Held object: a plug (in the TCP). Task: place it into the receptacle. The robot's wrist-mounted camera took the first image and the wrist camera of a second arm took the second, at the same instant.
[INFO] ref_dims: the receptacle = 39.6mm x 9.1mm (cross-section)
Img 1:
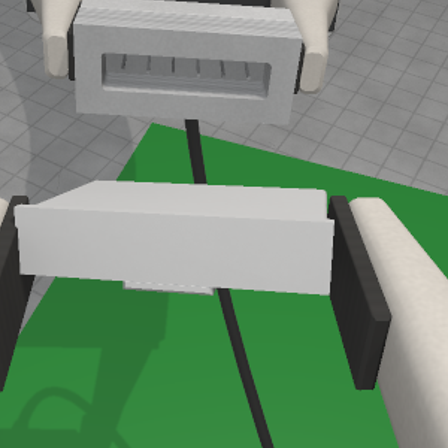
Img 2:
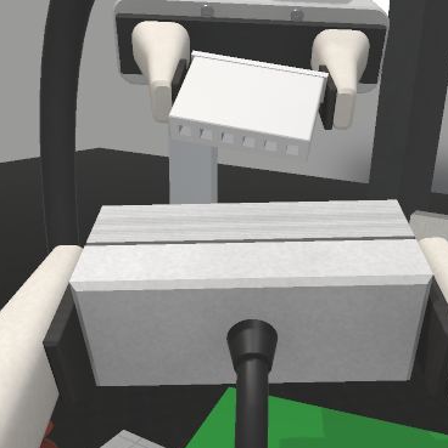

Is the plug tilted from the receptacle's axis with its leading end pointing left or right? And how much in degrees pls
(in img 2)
12.7 deg left
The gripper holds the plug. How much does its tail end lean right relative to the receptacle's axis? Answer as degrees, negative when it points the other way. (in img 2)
12.7
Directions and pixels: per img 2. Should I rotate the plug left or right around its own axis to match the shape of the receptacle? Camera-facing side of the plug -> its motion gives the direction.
Left
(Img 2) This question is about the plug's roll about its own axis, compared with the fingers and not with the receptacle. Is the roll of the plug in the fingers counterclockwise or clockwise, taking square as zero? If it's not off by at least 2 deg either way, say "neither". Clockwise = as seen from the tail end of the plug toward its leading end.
neither
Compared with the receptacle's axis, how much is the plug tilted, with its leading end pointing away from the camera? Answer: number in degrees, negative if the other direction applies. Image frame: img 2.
21.8
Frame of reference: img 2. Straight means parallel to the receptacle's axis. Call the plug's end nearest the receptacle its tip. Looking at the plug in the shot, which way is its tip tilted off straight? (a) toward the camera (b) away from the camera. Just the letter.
b
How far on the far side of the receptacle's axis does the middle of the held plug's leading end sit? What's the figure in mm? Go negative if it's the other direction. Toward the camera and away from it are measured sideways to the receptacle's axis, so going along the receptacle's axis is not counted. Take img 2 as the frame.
0
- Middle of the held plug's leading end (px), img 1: [205, 210]
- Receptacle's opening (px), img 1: [186, 76]
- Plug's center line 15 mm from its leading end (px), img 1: [188, 228]
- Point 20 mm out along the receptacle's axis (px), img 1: [186, 112]
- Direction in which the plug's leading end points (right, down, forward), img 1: [0.19, -0.24, 0.95]
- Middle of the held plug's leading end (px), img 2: [238, 140]
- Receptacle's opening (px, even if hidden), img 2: [250, 253]
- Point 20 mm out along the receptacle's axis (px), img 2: [249, 204]
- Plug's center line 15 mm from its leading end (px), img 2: [249, 104]
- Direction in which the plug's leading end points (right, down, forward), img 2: [-0.21, 0.83, -0.51]
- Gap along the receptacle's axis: 58 mm
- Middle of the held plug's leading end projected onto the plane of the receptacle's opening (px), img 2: [235, 254]
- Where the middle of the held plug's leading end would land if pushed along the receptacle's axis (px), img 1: [197, 78]
